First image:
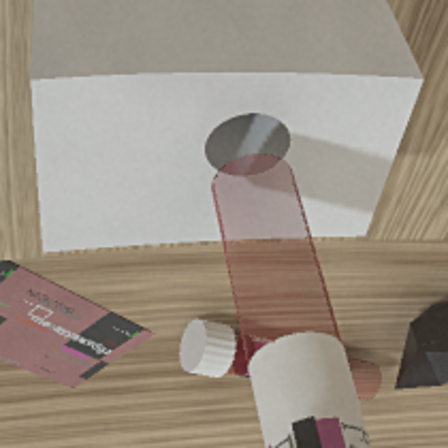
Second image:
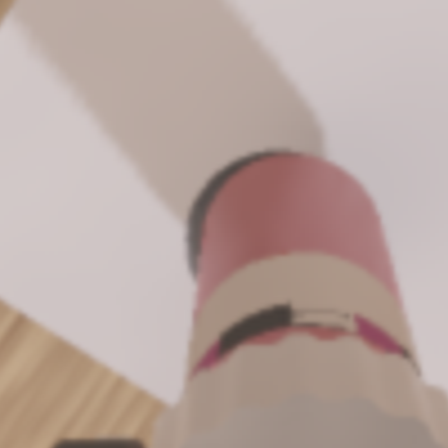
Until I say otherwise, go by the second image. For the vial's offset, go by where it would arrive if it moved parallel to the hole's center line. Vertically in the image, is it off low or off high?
High
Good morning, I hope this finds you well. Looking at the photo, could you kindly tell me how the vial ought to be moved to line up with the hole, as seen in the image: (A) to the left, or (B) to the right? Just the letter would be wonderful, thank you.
A
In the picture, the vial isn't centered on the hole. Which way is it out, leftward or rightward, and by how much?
Rightward, 1.5 mm
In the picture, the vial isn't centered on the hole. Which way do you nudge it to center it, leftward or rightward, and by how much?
Leftward, 1.5 mm
